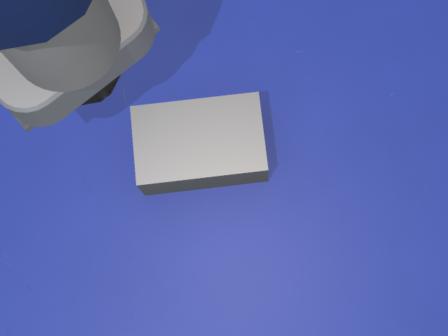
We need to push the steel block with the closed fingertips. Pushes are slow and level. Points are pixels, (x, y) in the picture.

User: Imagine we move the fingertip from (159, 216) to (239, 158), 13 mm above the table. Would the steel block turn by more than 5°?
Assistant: Yes
